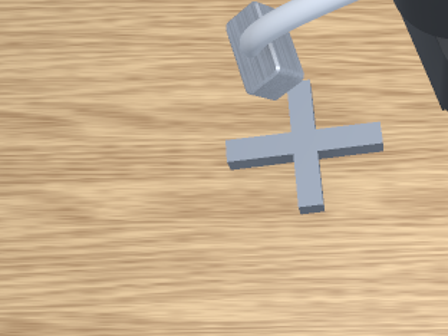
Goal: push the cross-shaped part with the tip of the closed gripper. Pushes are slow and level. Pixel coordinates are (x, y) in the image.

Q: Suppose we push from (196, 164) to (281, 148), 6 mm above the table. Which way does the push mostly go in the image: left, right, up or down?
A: right

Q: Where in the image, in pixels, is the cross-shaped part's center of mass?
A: (305, 145)

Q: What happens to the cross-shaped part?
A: It slides along with almost no turn.
